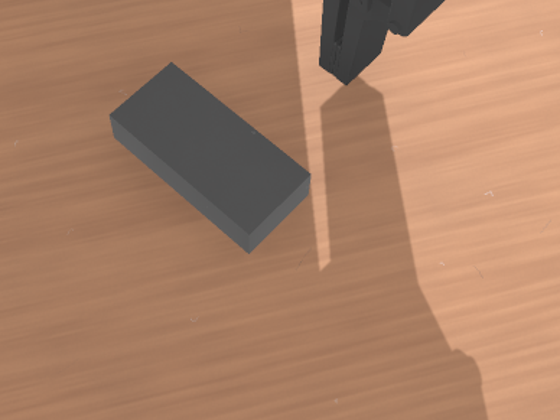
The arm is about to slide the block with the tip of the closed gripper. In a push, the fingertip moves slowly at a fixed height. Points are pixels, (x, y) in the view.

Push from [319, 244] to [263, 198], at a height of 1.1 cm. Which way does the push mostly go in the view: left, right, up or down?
left

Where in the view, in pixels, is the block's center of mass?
[209, 155]

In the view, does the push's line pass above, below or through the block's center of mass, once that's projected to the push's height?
Through it

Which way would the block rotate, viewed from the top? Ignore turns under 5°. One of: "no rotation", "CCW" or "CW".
no rotation
